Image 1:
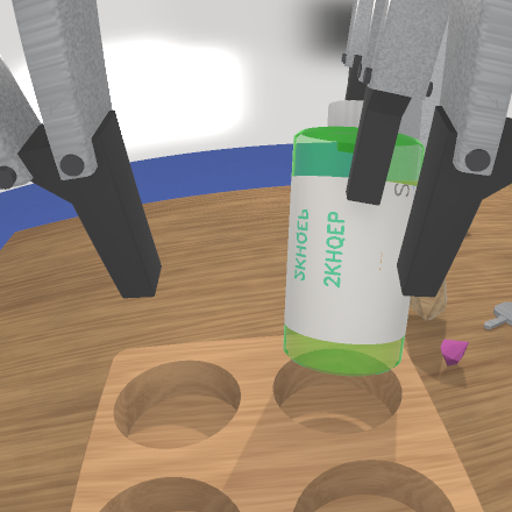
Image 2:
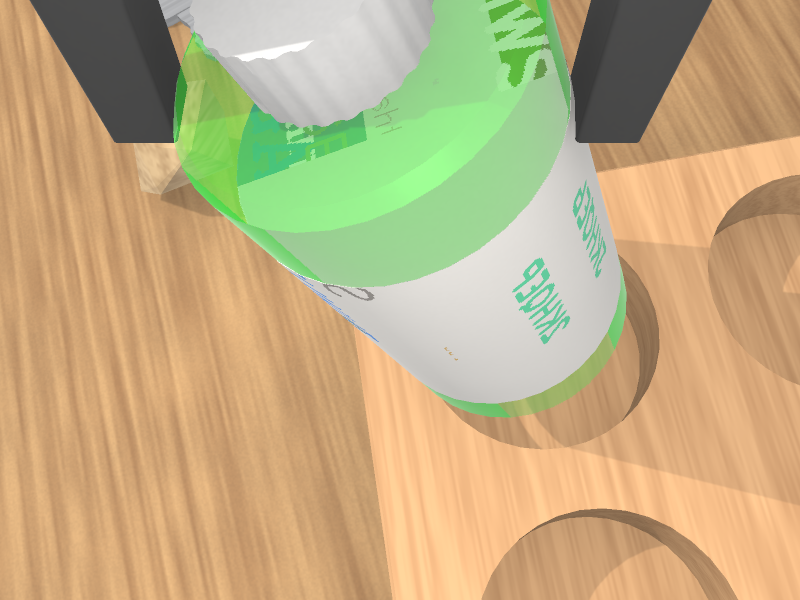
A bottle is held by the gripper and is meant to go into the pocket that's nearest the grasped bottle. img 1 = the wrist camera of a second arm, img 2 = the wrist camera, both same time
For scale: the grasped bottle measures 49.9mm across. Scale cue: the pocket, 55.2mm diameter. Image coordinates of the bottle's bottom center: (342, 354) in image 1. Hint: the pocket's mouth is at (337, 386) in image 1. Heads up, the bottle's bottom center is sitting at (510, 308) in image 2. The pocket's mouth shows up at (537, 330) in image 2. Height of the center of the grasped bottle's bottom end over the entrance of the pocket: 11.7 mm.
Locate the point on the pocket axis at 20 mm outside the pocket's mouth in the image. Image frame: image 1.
(340, 348)
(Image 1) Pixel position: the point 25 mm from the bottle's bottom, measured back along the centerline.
(347, 296)
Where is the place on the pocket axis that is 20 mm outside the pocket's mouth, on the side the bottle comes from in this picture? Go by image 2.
(545, 300)
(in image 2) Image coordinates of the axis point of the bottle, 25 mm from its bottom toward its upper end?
(479, 261)
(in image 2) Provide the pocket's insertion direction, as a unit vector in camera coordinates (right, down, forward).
[0.09, 0.35, 0.93]
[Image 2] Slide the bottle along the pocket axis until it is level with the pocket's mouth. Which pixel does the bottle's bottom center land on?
(507, 325)
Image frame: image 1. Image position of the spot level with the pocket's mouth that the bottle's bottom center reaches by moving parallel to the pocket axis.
(340, 376)
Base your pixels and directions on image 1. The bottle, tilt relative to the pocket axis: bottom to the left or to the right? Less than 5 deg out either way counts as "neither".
neither
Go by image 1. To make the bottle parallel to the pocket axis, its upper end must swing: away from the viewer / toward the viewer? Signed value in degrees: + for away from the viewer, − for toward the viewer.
-16.2
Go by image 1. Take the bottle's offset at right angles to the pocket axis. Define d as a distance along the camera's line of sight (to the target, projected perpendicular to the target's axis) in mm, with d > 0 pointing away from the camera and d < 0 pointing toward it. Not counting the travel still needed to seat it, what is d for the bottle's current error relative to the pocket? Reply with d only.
7.0
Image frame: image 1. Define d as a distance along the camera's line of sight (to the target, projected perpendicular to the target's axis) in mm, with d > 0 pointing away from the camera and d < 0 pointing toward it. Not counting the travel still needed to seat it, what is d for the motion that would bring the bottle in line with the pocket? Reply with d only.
-7.0
